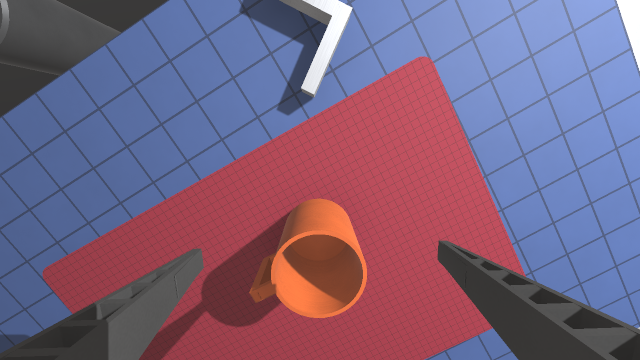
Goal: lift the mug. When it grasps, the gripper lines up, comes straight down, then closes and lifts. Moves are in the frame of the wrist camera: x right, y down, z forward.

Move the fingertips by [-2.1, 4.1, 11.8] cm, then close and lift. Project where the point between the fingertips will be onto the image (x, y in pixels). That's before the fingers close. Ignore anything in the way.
[298, 261]

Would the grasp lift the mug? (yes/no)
no
